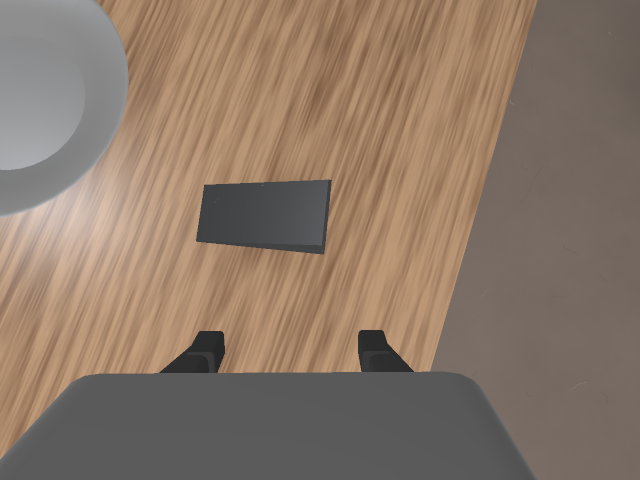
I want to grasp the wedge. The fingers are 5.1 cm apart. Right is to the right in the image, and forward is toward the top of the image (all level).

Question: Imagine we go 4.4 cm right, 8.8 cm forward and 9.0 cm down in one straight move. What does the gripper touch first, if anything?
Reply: The wedge
